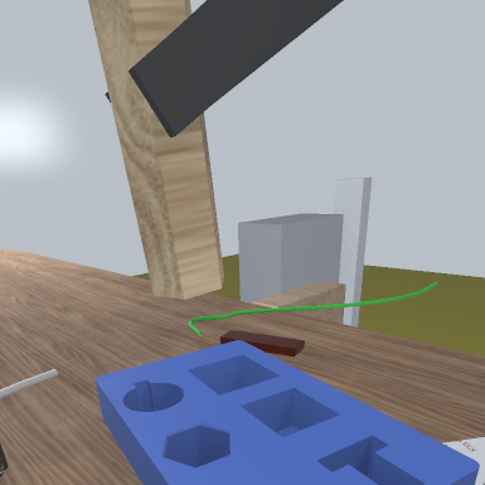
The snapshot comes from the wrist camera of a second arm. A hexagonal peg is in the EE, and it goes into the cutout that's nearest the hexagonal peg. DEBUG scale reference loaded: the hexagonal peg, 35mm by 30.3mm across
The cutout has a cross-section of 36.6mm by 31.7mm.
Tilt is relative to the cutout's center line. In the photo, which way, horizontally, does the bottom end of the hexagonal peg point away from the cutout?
Right
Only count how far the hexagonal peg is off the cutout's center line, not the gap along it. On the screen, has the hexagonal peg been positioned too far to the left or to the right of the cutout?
It has been positioned too far to the right.
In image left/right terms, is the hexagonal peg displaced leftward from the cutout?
No
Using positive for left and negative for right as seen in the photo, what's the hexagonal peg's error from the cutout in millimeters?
-2.9 mm
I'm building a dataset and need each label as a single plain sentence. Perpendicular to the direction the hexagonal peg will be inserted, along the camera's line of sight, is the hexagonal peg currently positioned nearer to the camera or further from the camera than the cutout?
It is positioned further from the camera.
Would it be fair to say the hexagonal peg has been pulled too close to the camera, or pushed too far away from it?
pushed
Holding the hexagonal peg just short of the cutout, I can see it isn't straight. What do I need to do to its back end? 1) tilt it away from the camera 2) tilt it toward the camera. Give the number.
1
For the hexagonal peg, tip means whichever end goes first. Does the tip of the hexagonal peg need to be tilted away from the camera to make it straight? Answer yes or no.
no
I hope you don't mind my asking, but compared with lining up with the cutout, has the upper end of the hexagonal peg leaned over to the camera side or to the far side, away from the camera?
Camera side
